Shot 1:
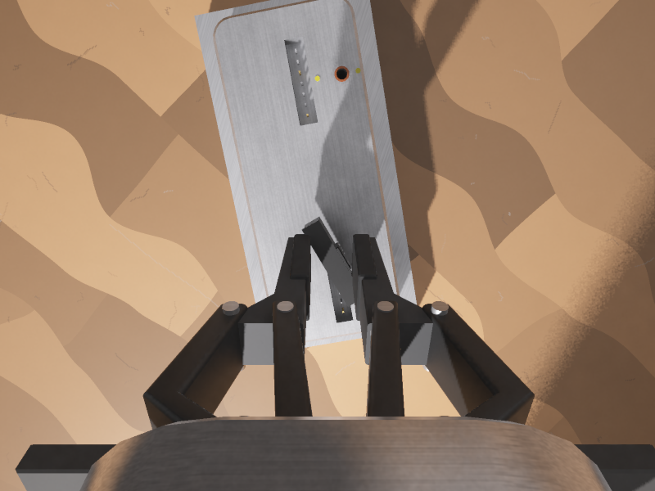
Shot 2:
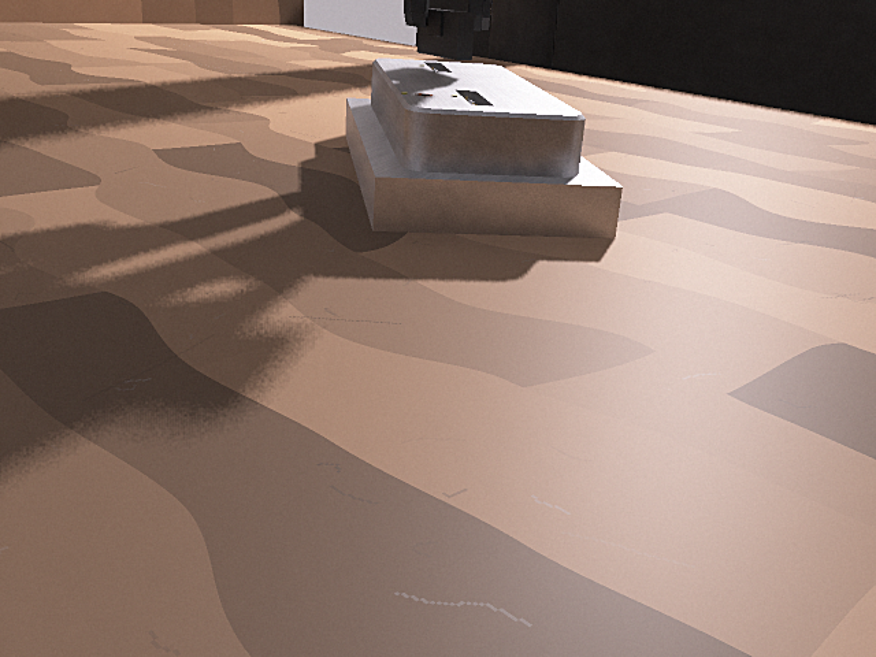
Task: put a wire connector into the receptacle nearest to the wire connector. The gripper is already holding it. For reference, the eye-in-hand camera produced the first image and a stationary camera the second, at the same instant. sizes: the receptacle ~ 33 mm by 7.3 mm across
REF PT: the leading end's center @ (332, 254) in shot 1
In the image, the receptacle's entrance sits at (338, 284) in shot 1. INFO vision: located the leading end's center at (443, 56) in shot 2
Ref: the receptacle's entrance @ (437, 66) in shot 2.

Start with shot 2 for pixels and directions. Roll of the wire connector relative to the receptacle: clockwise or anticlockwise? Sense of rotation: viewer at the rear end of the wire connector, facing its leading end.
Anticlockwise
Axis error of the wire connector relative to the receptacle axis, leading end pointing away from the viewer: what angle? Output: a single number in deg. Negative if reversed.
-1
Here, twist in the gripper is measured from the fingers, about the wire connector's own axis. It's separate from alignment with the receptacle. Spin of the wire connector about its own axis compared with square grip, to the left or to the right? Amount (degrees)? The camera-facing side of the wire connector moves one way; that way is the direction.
30° right
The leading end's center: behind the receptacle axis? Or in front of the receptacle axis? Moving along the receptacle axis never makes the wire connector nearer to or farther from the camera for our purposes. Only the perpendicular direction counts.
In front
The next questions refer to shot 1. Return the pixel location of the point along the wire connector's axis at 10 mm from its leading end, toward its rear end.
(333, 260)
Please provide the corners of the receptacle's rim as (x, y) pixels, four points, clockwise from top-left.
(322, 248), (339, 245), (353, 320), (336, 323)
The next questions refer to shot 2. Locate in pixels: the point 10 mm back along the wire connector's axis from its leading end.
(445, 29)
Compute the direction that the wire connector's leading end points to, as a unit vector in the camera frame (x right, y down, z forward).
[-0.05, 0.94, 0.34]
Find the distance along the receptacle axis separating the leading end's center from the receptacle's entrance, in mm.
5.6
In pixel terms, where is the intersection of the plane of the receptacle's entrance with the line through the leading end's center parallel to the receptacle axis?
(442, 71)
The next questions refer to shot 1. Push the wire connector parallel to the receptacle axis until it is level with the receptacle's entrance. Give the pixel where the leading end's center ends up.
(332, 252)
